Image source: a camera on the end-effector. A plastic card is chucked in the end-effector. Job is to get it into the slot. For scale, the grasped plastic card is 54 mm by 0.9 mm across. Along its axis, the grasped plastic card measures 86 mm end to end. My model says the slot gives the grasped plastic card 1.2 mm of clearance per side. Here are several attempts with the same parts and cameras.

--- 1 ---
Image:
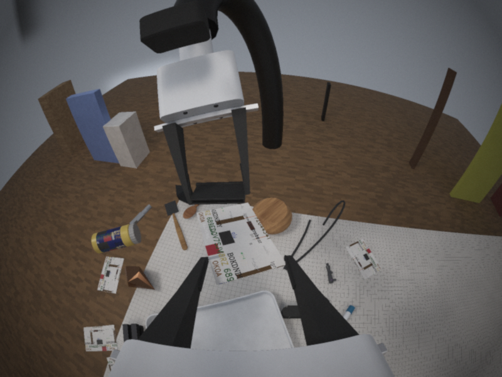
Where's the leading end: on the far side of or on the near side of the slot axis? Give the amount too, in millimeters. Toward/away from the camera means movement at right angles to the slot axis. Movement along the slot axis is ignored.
near side, 3.6 mm
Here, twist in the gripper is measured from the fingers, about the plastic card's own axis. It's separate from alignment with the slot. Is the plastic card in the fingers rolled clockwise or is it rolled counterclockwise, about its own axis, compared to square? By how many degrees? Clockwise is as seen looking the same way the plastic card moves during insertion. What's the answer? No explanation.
clockwise, 1°
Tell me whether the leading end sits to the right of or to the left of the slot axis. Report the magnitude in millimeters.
right, 7.0 mm
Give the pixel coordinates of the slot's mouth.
(217, 201)
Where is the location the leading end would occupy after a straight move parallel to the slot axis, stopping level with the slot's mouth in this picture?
(224, 200)

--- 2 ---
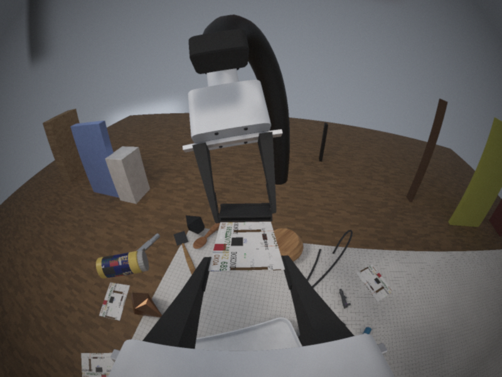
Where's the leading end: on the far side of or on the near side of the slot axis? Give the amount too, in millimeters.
0.0 mm
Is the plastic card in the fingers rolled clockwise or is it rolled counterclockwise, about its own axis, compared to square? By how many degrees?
0°
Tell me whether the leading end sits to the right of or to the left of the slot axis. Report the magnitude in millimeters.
0.0 mm
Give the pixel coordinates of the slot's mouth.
(245, 219)
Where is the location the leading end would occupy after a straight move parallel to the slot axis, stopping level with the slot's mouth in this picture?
(245, 219)

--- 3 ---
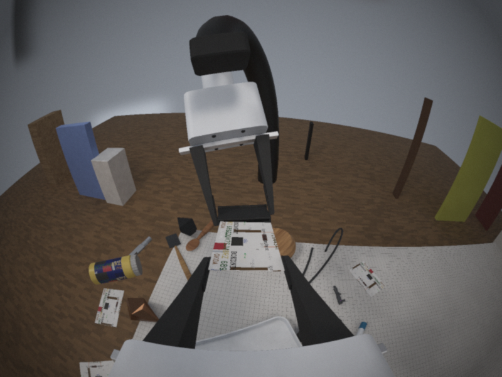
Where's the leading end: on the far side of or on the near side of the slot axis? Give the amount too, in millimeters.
near side, 2.9 mm
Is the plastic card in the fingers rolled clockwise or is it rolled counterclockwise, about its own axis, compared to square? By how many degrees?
clockwise, 3°
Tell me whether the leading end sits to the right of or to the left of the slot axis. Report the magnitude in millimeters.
right, 0.7 mm
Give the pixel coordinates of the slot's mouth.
(244, 221)
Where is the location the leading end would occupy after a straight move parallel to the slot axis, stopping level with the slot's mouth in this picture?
(244, 218)

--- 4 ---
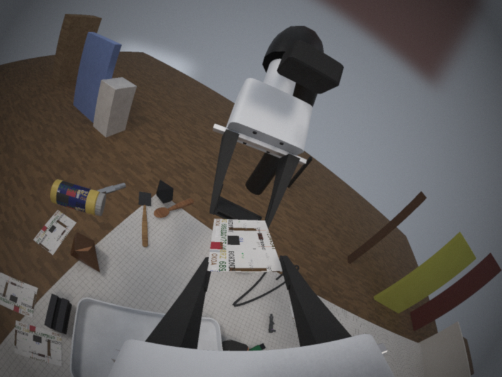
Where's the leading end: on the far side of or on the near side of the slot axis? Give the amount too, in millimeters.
near side, 7.6 mm
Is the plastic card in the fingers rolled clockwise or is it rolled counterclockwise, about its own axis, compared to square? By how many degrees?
clockwise, 5°
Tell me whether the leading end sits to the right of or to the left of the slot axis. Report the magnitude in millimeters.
left, 0.2 mm
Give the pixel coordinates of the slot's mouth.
(240, 223)
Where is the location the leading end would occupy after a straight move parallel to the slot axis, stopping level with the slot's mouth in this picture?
(239, 217)
